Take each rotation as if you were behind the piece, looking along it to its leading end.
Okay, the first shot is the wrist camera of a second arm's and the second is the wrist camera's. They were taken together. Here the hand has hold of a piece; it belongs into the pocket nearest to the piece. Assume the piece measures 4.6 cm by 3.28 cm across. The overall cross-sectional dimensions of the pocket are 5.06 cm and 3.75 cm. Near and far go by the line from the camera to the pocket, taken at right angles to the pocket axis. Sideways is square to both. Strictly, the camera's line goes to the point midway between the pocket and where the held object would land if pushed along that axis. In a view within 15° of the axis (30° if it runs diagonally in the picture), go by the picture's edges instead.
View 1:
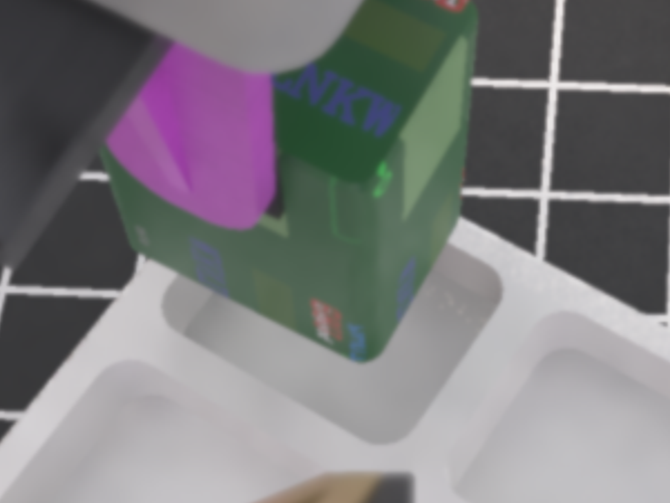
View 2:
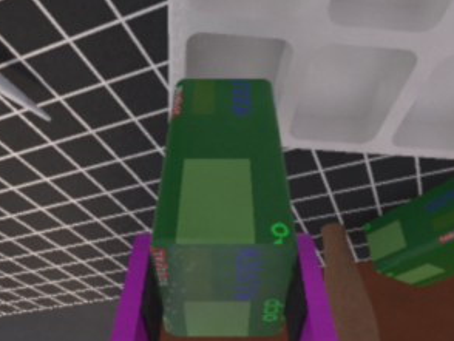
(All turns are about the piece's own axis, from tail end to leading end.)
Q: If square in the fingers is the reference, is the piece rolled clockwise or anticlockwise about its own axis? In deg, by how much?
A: 0°
